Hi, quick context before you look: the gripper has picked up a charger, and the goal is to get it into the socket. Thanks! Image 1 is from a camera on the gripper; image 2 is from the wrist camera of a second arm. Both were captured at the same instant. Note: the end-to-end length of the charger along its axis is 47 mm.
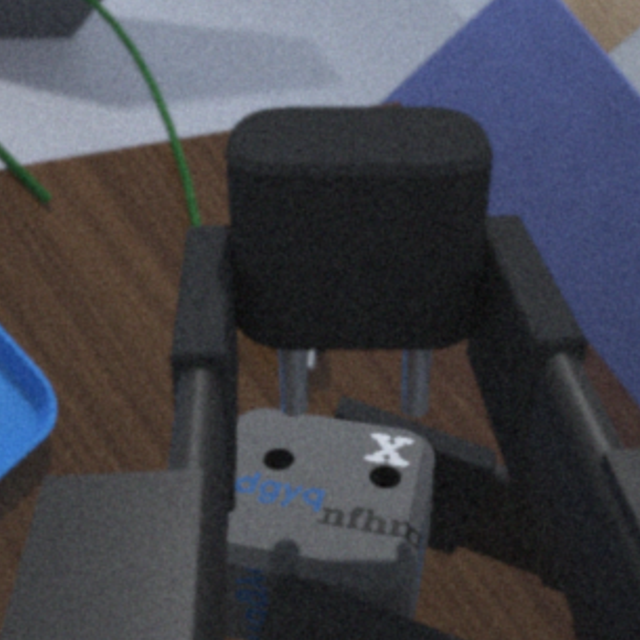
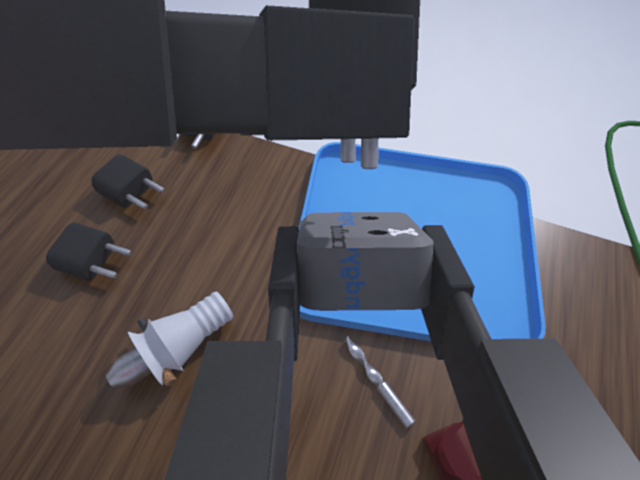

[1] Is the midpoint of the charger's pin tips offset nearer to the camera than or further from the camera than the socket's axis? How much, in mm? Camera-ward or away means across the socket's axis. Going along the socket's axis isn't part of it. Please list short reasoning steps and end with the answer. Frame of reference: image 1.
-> Image 1: tip at [353, 410], socket at [331, 467]
Image 2: tip at [357, 165], socket at [373, 224]
Let g be the gap along the axis, d the offset away from image 1's camera, and s the offset to the right in image 1
s ≈ 3.7 mm
In image 1 it looks 8.8 mm out along the axis: 0.73 g + 0.68 d - 0.01 s = 8.8
In image 2 it looks -4.7 mm across the axis (right is positive): 0.95 d + 0.33 s = -4.7
Solving: g = 17.9 mm, d = -6.2 mm
So: nearer, 6.2 mm
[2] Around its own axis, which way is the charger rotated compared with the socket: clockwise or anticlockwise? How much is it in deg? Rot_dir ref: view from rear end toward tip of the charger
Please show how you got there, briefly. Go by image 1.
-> Across its tip, its midline runs from [280, 410] to [427, 410]
Matched to the socket, that would run from [283, 399] to [426, 421]
So it's rolled about 13° anticlockwise
So: anticlockwise, 13°
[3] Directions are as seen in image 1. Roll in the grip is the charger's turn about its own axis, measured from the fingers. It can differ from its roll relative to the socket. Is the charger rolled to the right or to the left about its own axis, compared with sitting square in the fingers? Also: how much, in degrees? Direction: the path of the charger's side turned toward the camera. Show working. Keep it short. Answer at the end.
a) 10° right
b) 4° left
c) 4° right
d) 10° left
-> Across its tip, its midline runs from [280, 410] to [427, 410]
Square in the fingers, that would run from [280, 413] to [426, 407]
So it's rolled about 4° to the left
So: b
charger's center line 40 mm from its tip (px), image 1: [357, 181]
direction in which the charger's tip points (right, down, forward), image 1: [0.01, 0.88, 0.47]
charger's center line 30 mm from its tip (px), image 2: [359, 47]
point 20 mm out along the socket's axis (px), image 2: [375, 156]
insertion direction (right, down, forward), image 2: [0.01, 0.97, 0.26]
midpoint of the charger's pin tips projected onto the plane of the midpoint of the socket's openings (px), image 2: [356, 228]
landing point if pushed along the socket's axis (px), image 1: [352, 494]
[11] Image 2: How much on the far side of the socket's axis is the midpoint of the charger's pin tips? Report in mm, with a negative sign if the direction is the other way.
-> -5.4
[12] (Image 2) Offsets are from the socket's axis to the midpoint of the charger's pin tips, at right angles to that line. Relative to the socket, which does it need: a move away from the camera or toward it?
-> away
